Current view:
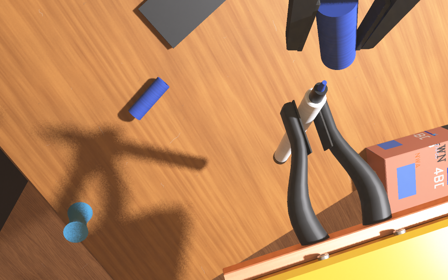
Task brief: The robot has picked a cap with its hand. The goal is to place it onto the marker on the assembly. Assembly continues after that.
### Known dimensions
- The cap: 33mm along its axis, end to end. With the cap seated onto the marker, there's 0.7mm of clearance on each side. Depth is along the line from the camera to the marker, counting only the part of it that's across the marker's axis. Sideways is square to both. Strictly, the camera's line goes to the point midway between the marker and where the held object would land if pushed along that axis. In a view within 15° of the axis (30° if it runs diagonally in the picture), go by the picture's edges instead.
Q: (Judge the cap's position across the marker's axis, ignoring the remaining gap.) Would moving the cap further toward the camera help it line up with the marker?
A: No

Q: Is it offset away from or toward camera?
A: Toward

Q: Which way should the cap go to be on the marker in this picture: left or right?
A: right

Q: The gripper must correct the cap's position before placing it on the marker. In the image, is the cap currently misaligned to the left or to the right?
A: To the left

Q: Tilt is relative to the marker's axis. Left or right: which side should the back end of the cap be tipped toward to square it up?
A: Right

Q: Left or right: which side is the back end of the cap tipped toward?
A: Left

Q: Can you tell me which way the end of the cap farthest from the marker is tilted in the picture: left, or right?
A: Left
